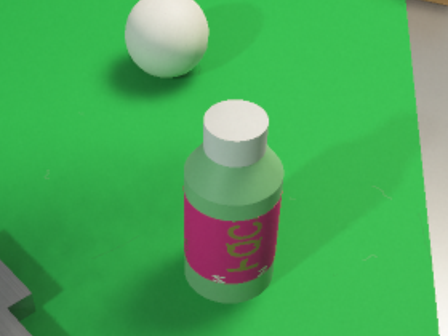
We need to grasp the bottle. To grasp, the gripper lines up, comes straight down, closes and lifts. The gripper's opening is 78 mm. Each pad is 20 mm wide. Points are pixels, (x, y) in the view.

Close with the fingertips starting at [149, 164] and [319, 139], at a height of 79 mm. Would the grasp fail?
No
